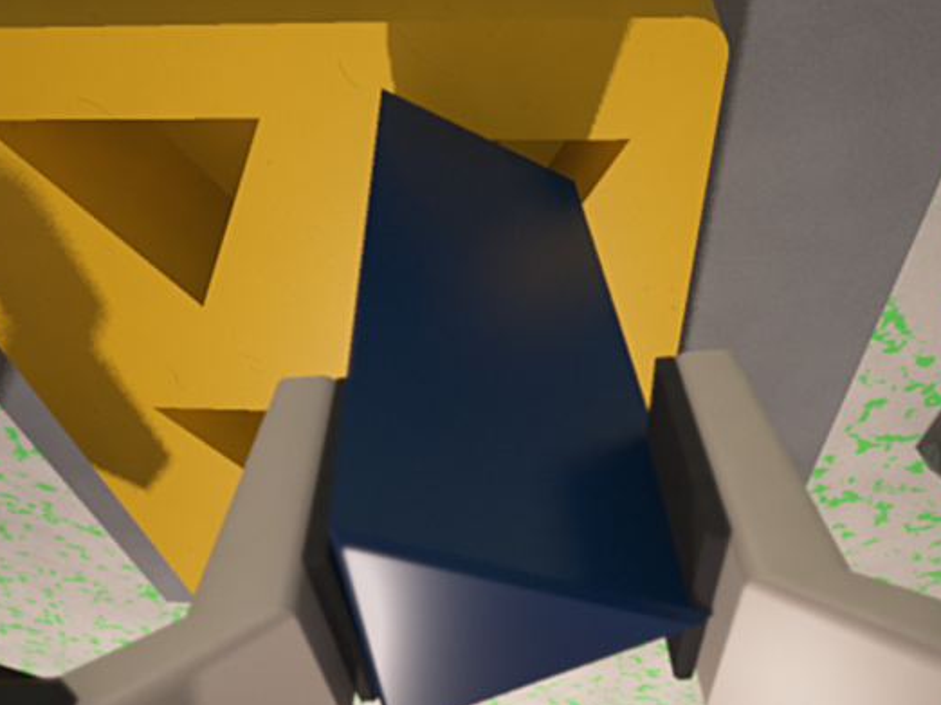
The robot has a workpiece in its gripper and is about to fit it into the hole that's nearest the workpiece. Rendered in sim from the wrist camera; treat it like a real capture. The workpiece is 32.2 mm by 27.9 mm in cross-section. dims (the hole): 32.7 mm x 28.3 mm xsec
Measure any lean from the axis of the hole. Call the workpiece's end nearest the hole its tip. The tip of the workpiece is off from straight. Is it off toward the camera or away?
away

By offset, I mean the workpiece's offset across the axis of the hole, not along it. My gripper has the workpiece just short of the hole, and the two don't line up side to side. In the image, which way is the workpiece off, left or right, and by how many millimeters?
Left, 10.7 mm

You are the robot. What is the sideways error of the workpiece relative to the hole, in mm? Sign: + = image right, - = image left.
-10.7 mm

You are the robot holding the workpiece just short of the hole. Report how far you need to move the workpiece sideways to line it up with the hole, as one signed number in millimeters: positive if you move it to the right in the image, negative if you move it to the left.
+10.7 mm

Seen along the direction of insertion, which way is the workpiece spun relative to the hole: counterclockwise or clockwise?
It's spun clockwise.

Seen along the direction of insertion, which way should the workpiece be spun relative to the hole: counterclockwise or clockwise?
It should be spun counterclockwise.

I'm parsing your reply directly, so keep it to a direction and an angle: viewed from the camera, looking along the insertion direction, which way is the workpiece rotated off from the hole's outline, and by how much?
clockwise 32°

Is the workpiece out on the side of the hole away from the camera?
No

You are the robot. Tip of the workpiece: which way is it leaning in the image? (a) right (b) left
b

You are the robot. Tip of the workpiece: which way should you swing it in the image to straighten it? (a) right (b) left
a

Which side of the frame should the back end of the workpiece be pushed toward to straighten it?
Left
